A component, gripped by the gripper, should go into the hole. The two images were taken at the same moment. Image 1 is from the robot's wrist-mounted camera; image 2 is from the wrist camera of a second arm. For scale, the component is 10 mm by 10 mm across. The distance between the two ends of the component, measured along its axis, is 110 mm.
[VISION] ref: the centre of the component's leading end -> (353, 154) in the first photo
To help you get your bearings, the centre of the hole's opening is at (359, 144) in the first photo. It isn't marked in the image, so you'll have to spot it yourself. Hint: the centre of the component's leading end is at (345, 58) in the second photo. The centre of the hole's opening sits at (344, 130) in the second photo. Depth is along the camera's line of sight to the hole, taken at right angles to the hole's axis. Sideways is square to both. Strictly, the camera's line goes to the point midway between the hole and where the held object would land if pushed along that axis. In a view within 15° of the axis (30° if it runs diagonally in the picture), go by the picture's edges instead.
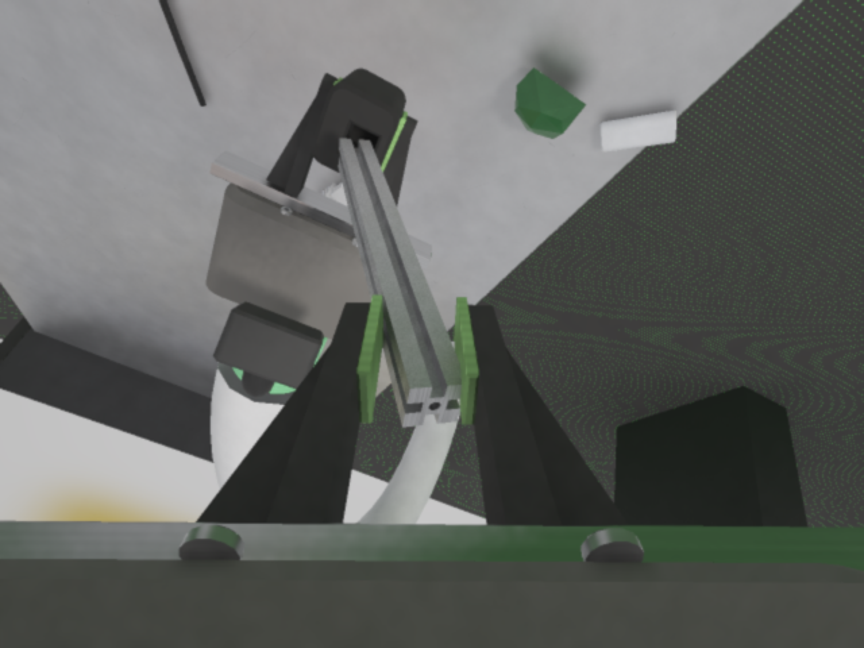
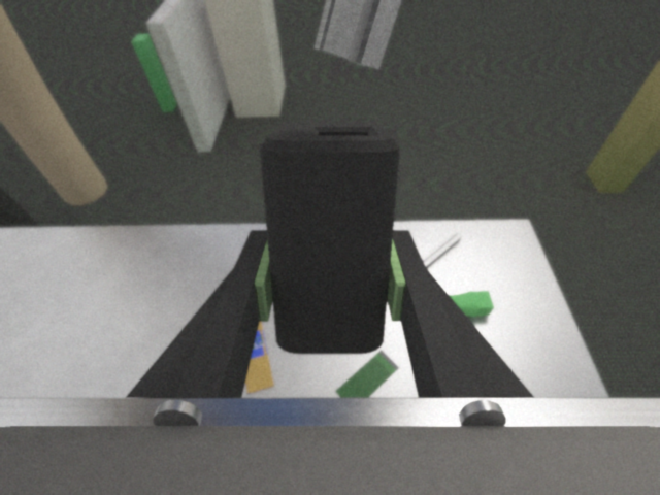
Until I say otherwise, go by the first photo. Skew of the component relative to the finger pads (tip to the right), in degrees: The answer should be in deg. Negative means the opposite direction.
-14

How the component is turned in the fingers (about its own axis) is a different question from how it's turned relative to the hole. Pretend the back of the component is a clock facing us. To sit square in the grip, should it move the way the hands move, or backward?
It should move backward, 8°.

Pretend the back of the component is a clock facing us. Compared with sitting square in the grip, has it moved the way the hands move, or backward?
It has moved the way the hands move, 8°.

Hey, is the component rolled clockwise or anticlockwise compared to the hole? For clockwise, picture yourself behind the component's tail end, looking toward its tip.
anticlockwise

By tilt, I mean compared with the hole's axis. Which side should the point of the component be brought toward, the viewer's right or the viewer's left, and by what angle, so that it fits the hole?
The viewer's right, 17°

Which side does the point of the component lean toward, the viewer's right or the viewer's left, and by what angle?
The viewer's left, 17°
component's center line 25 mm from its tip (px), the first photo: (364, 186)
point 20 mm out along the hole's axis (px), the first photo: (350, 159)
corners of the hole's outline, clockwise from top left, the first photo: (350, 123), (379, 137), (367, 165), (340, 151)
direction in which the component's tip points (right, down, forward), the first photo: [-0.25, -0.65, 0.72]
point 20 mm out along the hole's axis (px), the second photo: (346, 14)
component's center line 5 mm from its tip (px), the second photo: (354, 29)
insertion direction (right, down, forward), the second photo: [0.00, 0.90, 0.44]
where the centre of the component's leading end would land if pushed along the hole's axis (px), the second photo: (344, 130)
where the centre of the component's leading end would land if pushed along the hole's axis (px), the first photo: (359, 144)
